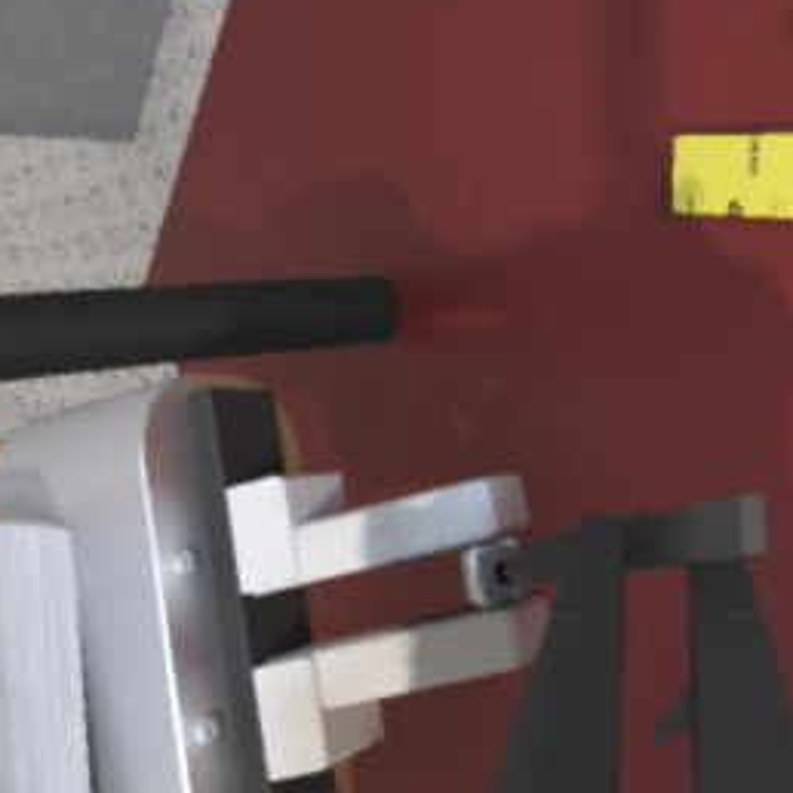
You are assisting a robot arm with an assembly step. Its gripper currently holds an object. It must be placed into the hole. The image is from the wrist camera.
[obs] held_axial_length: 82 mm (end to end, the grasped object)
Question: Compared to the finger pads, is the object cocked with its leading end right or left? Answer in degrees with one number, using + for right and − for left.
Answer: -29

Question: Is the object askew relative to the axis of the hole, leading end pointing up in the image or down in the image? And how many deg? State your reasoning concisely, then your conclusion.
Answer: Leading end at [509, 566]
50 mm back along its center line: [634, 544]
If it were straight, that would be at [548, 566]
The difference has a component of 22.1 px up in the image
At about 6.9 px/mm, that's 22.1 / 6.9 = 3.2 mm
Its back end leans asin(3.2 / 50) = 4° that way, so its leading end points down in the image
Answer: Down, 4 degrees

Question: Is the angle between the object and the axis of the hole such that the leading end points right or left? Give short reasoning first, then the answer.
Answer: Leading end at [509, 566]
50 mm back along its center line: [634, 544]
If it were straight, that would be at [548, 566]
The difference has a component of 88.0 px right
At about 6.62 px/mm, that's 88.0 / 6.62 = 13.3 mm
Its back end leans asin(13.3 / 50) = 15° that way, so its leading end points left
Answer: Left
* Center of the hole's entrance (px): [502, 572]
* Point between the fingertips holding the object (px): [657, 532]
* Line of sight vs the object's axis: 22 degrees

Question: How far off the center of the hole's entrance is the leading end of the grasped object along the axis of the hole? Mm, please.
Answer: Unclear when looking along the axis: roughly 0 to 19 mm. A look from the side would help.
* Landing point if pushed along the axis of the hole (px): [505, 566]
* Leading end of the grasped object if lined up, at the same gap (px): [506, 572]
